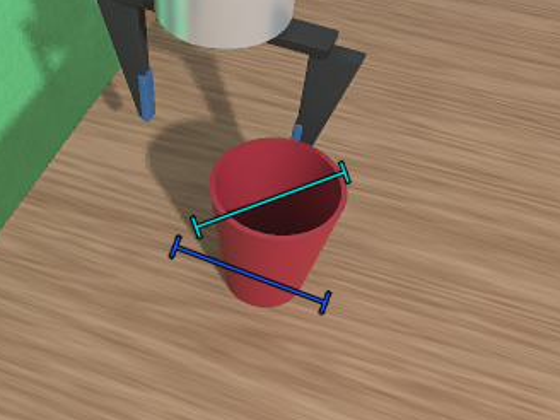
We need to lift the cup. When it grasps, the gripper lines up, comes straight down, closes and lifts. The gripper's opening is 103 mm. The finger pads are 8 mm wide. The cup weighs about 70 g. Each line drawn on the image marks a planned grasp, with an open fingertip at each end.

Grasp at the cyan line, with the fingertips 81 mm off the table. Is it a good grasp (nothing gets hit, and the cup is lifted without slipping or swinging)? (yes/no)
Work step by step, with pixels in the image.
Open fingertips: [196, 227] and [344, 172]
Way in: clear.
The fingers overlap it by 11 mm from their tips.
Width at the pads: 80 mm
Once gripped, the pads press on it head-on.
Weight: about 70 g
Center of mass: [269, 236], 4 mm horizontally from the middle of where it's gripped
The pads can hold that.
Answer: yes
